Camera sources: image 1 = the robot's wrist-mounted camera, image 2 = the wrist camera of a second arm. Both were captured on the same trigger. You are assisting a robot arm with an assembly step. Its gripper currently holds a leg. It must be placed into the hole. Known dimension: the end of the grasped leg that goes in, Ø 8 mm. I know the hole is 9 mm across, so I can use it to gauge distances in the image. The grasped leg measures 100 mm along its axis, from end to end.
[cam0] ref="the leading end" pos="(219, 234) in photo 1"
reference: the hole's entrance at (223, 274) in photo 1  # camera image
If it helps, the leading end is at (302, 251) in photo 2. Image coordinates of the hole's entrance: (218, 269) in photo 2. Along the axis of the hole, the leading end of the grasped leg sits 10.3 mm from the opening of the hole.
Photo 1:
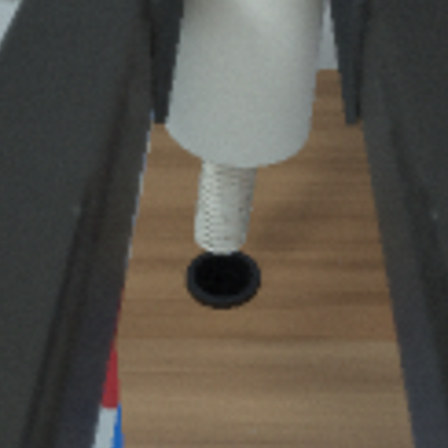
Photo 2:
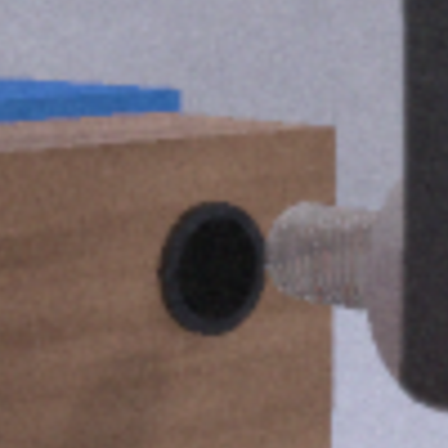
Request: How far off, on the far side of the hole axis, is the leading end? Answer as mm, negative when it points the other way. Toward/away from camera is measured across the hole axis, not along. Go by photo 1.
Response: -3
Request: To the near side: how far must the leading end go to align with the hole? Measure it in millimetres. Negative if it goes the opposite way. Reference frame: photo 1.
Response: -3
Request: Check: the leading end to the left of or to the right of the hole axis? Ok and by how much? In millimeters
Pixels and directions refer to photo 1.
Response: 0 mm
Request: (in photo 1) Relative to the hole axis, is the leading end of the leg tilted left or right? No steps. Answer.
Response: Left
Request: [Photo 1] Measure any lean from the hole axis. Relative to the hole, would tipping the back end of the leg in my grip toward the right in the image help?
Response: No
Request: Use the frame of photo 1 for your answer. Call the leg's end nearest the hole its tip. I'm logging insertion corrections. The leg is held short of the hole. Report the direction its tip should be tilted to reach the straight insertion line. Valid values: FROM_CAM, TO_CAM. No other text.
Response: TO_CAM
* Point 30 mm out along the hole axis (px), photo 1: (221, 111)
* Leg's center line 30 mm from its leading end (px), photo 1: (244, 66)
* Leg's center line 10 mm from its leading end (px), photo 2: (377, 262)
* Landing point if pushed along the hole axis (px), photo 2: (220, 237)
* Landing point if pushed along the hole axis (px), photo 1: (220, 288)
